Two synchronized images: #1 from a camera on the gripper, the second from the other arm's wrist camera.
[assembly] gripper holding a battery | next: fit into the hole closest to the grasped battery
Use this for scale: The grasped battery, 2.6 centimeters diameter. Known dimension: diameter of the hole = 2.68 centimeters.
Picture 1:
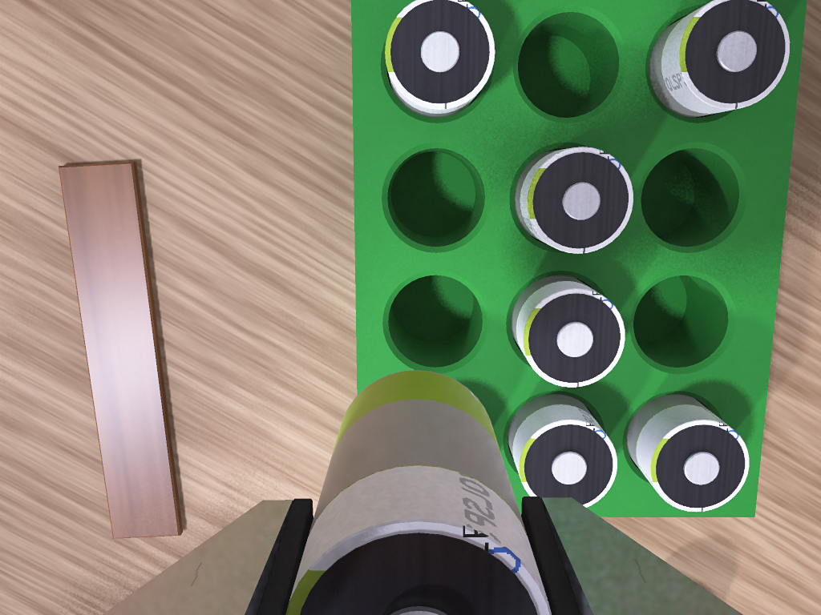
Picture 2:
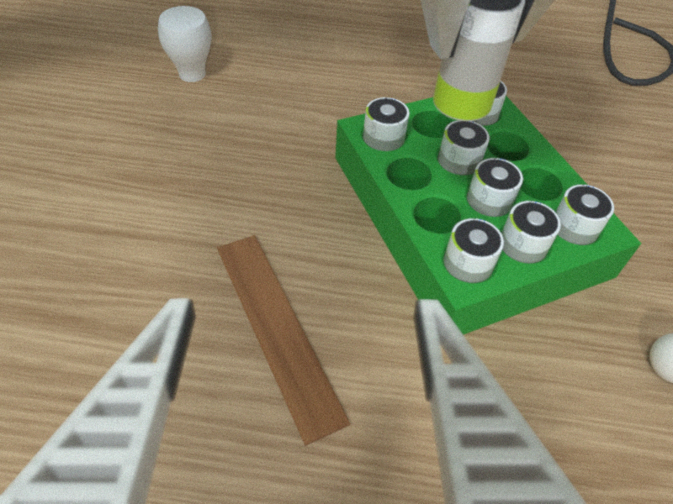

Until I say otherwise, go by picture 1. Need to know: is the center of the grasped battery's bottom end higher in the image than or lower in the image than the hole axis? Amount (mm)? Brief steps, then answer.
Tip at [416, 444], hole at [435, 323]
Gap along the axis ≈ 80.3 mm
Pushed straight in, it lands at [415, 333]
Its miss has a component of 10.8 px down in the image
Scale that way ≈ 3.46 px/mm
Offset = 10.8 / 3.46 = 3.1 mm
So: Lower, 3.1 mm
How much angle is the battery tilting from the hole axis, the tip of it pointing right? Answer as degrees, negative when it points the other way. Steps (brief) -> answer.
Tip at [416, 444]
30 mm back along its center line: [417, 537]
If it were straight, that would be at [417, 538]
The difference has a component of 0.2 px right
At about 8.1 px/mm, that's 0.2 / 8.1 = 0.0 mm
Its tail end leans asin(0.0 / 30) = 0° that way
So: 0
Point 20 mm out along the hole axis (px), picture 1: [438, 339]
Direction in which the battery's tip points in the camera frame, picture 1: [0.00, -0.18, 0.98]
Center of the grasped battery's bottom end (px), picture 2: [462, 102]
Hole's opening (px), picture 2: [437, 213]
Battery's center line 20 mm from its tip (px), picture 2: [472, 63]
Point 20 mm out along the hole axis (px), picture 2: [444, 188]
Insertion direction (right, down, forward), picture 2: [-0.05, 0.61, 0.79]
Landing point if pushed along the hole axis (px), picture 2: [431, 220]
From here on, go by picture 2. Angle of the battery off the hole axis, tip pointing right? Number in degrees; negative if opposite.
0
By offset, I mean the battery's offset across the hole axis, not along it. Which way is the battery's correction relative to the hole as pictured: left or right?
Right
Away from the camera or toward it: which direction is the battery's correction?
Away from the camera.
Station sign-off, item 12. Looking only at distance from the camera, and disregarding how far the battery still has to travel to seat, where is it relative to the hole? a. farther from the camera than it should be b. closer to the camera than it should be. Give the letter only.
b
